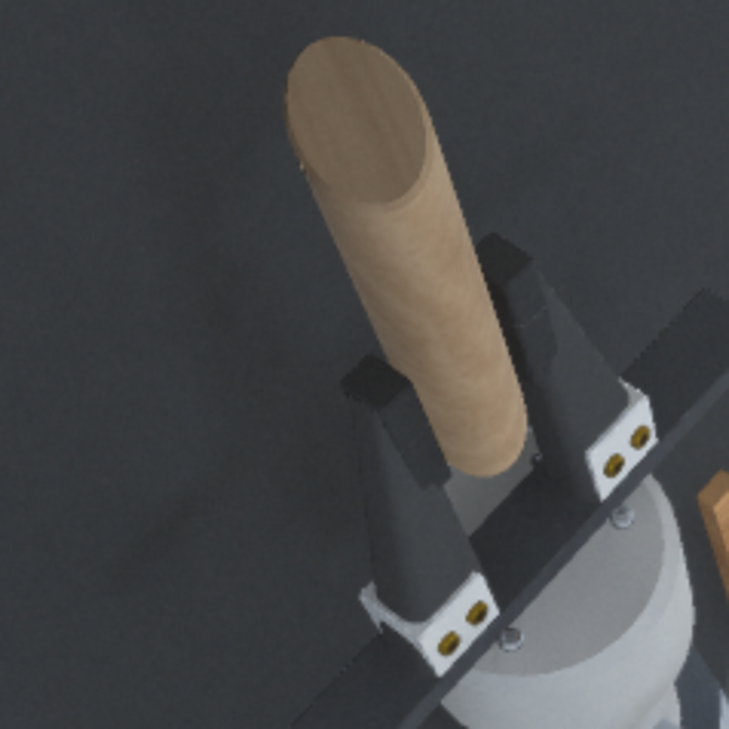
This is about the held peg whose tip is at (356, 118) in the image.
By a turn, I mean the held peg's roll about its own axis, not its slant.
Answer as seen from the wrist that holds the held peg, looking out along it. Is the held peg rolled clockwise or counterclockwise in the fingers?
Counterclockwise

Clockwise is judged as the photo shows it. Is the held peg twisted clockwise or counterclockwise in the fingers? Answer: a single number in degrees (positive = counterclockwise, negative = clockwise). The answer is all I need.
-27.4
